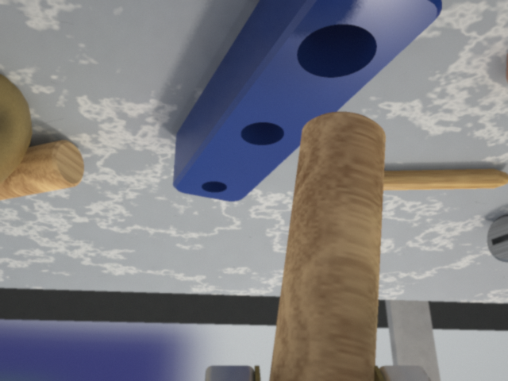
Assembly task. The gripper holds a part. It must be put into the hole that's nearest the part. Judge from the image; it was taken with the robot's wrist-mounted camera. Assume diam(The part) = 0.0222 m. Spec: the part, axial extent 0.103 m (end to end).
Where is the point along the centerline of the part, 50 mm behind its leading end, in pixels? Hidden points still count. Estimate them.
(326, 318)
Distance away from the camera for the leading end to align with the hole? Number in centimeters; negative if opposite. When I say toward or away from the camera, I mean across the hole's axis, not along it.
-0.3
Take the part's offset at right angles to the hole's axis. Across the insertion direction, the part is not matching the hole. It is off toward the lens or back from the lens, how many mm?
Back from the lens, 3 mm.
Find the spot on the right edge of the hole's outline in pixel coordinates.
(376, 46)
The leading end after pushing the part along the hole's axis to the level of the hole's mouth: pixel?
(336, 58)
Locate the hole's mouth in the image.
(336, 52)
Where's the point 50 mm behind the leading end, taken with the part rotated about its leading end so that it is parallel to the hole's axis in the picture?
(362, 321)
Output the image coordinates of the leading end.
(343, 132)
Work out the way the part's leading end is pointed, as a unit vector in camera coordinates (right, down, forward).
[0.15, -0.89, 0.43]
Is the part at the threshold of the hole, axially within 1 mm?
no
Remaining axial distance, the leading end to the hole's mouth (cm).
2.5 cm
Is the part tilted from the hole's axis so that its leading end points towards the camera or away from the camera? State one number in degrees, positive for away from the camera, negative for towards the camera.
2
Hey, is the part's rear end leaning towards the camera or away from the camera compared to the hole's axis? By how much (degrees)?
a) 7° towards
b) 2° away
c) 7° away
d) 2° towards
d
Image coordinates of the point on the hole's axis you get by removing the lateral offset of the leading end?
(344, 127)
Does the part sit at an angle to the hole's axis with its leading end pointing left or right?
right
